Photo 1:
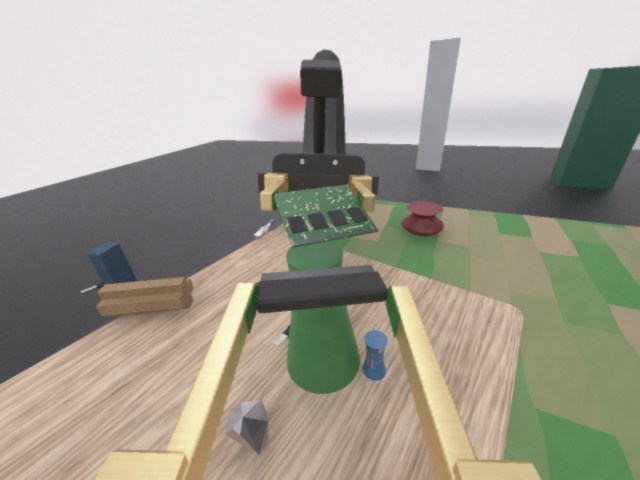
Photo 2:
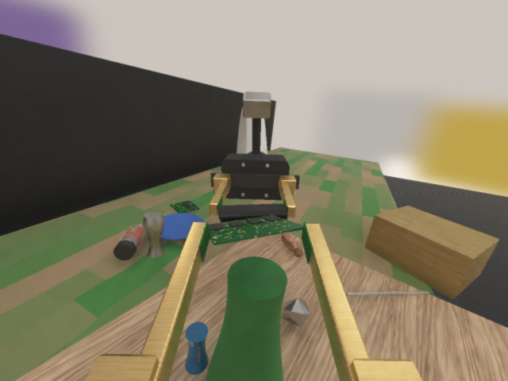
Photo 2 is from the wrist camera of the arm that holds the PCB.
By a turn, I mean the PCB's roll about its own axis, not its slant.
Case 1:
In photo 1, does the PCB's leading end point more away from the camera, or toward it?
toward
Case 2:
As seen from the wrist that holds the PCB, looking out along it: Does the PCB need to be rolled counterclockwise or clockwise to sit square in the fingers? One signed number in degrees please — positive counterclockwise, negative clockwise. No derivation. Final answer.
-5.3
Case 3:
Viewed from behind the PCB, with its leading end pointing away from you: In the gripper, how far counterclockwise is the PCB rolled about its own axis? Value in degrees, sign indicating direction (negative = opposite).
+5.3
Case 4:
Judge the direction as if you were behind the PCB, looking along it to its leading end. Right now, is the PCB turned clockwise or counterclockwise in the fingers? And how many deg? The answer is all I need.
counterclockwise, 5.3 deg
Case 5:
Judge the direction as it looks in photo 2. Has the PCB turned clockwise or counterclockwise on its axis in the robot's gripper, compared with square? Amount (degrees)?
counterclockwise, 5.3 deg
